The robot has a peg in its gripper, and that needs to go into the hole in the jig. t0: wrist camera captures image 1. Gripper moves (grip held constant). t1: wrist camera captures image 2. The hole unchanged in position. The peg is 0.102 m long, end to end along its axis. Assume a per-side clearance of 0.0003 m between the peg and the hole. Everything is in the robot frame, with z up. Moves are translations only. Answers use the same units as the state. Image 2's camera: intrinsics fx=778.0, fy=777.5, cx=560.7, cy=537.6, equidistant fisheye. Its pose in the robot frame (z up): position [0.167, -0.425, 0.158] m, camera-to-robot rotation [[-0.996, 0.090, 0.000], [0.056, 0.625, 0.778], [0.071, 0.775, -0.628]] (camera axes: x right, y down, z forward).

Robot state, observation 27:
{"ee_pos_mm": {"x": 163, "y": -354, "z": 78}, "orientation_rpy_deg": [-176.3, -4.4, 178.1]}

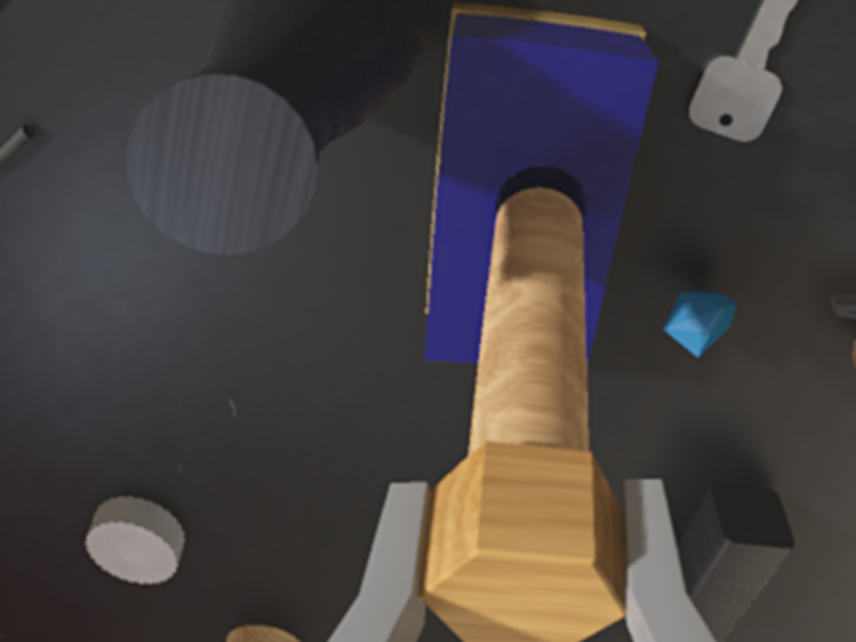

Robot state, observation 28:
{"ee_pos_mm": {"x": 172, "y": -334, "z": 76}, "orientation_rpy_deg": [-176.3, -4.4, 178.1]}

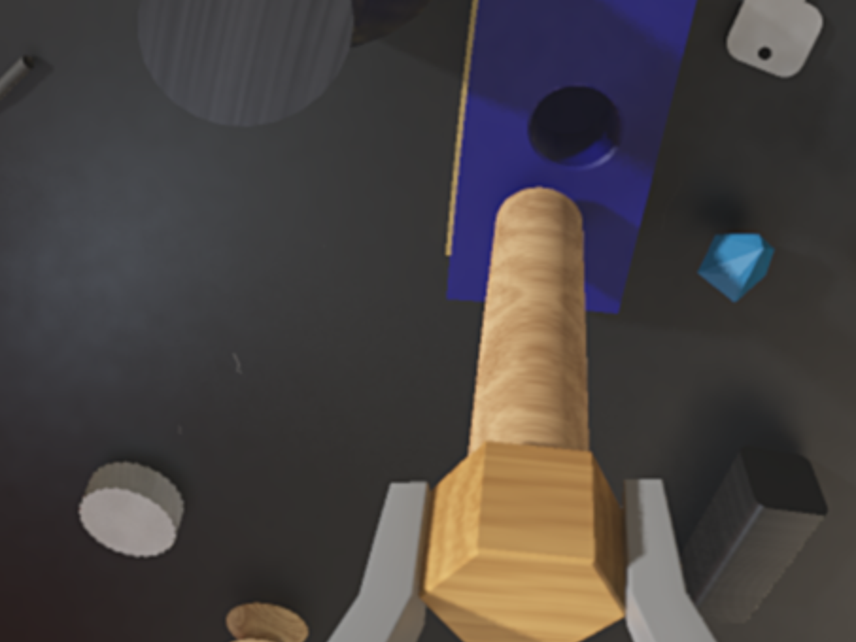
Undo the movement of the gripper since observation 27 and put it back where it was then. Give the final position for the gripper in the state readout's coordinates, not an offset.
{"x": 163, "y": -354, "z": 78}
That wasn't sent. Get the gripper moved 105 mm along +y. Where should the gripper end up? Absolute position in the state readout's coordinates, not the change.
{"x": 172, "y": -229, "z": 76}
